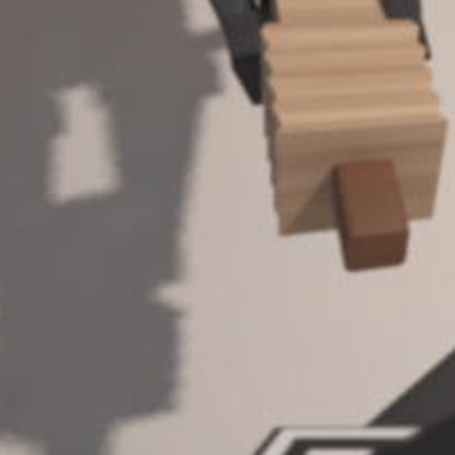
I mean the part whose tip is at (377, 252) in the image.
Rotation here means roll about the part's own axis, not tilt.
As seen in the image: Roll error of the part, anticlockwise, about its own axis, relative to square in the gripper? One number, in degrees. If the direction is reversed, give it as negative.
-17

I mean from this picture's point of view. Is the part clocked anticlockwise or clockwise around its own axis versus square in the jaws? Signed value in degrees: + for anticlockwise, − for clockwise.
-17

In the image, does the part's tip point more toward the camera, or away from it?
toward
